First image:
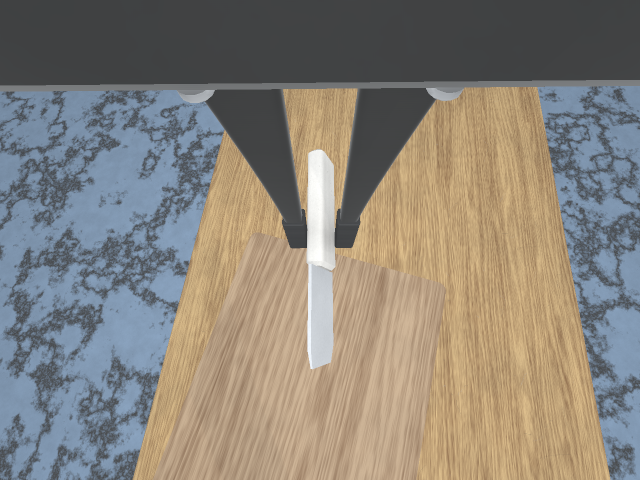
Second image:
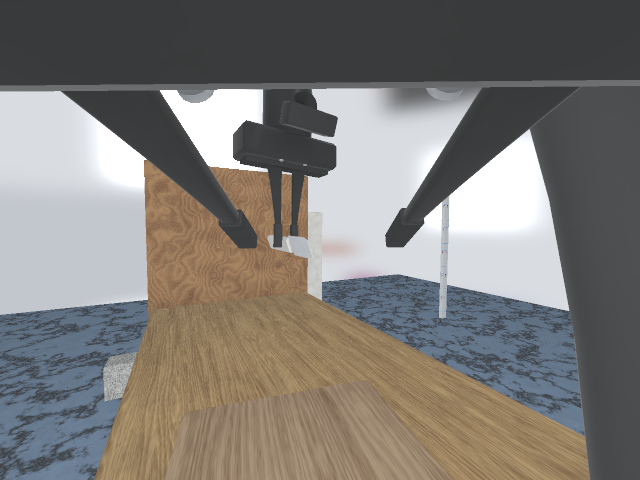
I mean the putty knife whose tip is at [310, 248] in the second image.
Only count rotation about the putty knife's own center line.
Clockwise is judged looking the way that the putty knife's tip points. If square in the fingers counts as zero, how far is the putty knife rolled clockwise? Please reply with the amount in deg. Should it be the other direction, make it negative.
23
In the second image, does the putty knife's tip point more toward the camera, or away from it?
Toward
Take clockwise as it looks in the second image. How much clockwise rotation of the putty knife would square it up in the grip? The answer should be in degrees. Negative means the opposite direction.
23
